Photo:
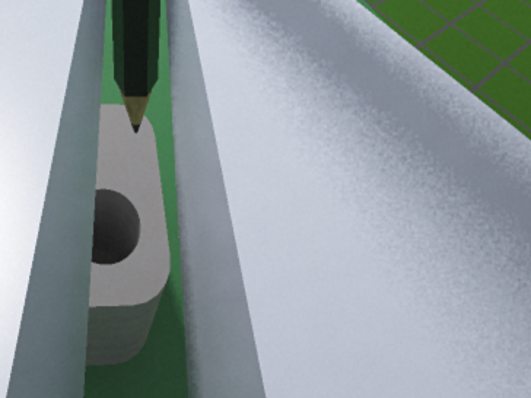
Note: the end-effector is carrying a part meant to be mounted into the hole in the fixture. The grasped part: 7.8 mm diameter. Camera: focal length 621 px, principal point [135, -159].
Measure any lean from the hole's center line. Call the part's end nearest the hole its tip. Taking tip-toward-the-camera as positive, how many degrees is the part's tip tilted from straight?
-7 degrees
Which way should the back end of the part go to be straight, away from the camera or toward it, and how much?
Away from the camera, 7 degrees.
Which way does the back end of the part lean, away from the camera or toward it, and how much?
Toward the camera, 7 degrees.
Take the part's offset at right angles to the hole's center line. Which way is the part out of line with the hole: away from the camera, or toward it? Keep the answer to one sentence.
It is out of line away from the camera.
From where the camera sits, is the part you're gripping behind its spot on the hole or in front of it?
Behind
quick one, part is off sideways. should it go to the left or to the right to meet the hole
to the left
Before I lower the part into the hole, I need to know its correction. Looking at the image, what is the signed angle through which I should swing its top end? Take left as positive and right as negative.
-7°
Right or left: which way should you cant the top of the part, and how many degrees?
Right, 7 degrees
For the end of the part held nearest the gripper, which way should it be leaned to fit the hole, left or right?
right
